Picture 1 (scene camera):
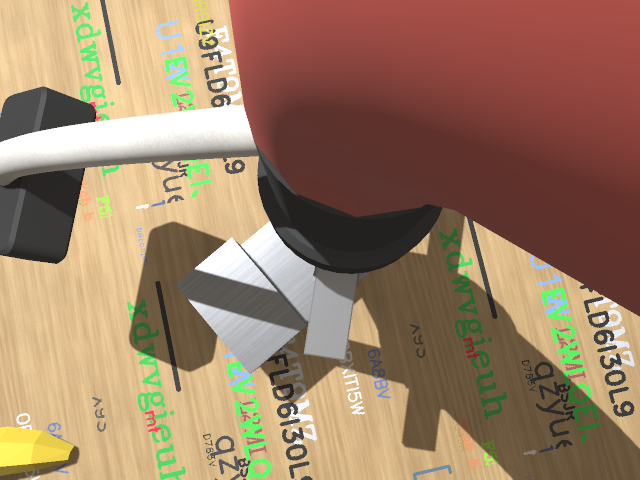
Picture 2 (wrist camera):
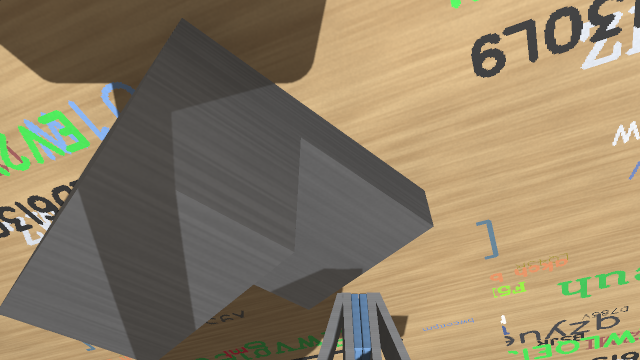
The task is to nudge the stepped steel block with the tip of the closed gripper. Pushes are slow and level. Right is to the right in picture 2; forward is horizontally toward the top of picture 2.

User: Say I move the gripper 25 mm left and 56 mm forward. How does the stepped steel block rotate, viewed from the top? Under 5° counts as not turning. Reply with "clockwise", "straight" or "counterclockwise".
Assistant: counterclockwise
